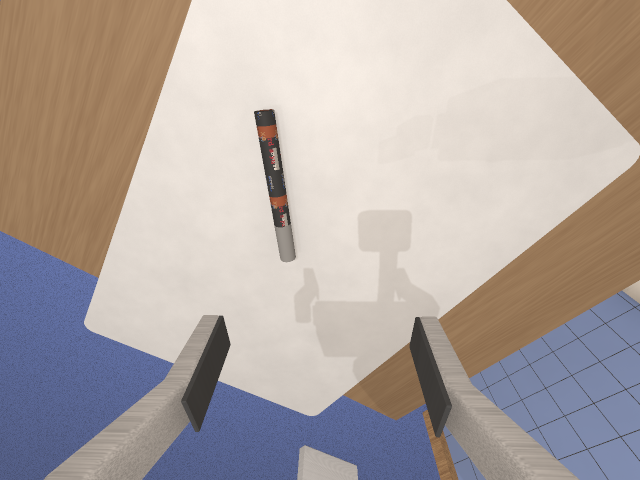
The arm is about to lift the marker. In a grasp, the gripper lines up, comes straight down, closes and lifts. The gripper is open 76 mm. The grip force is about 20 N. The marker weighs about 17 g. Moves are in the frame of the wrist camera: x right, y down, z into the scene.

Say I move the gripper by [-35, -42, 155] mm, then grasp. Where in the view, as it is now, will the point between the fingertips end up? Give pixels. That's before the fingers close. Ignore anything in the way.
[283, 235]

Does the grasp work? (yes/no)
no

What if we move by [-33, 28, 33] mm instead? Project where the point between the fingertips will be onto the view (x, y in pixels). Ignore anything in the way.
[257, 363]

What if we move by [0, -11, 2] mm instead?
[318, 303]
